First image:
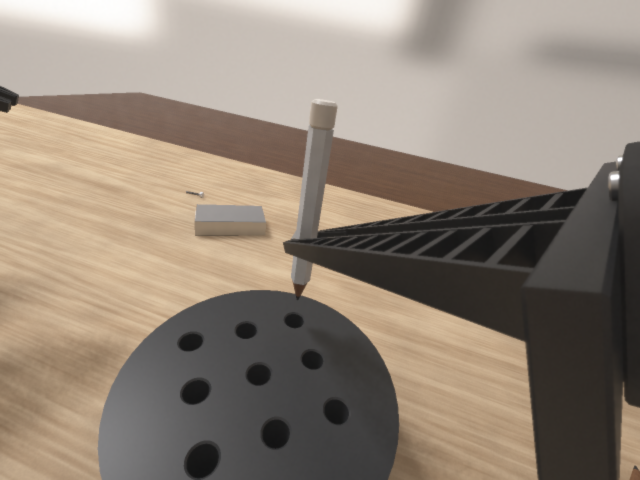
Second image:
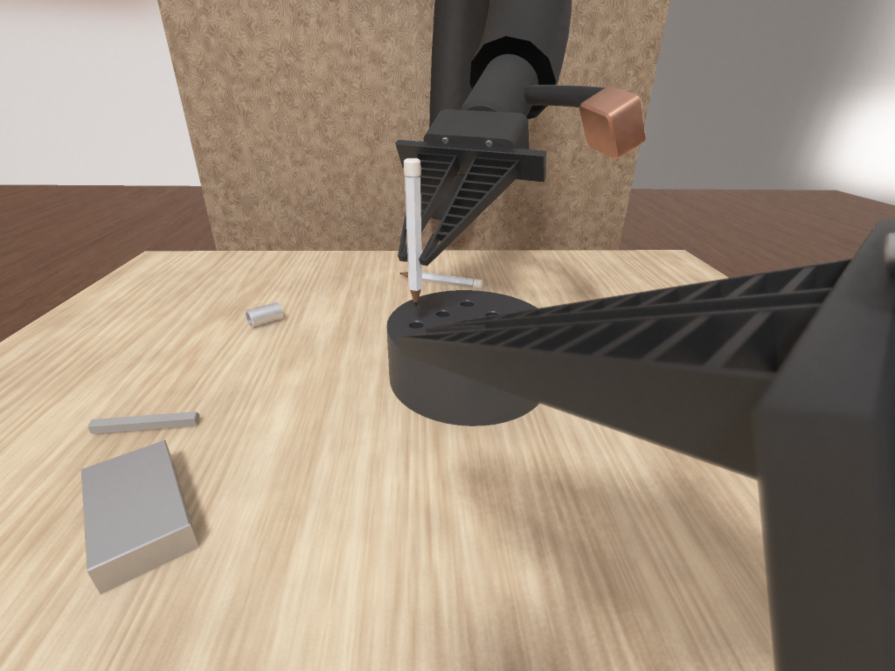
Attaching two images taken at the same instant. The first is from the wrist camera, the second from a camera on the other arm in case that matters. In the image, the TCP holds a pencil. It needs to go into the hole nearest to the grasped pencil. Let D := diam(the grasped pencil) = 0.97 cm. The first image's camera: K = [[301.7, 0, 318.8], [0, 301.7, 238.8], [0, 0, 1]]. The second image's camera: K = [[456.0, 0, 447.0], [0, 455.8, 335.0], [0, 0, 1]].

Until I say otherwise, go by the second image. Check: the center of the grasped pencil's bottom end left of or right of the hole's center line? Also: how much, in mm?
0.0 mm
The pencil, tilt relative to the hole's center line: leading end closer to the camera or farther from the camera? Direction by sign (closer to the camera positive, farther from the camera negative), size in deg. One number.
-1
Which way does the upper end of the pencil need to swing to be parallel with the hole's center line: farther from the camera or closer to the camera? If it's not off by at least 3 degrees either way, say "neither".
neither
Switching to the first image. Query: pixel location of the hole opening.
(294, 319)
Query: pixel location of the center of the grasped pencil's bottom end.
(297, 299)
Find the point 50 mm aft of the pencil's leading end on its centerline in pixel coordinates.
(309, 211)
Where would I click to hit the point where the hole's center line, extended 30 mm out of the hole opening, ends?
(301, 275)
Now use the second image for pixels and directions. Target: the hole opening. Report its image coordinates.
(416, 324)
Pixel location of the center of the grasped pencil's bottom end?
(415, 305)
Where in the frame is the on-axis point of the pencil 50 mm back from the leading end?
(414, 234)
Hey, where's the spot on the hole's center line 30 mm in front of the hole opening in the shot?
(415, 284)
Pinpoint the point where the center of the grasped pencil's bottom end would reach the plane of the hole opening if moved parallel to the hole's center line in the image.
(416, 324)
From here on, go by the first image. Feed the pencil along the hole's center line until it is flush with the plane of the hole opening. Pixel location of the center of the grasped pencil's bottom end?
(294, 319)
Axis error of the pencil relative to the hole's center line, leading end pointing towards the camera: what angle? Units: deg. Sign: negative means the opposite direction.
1
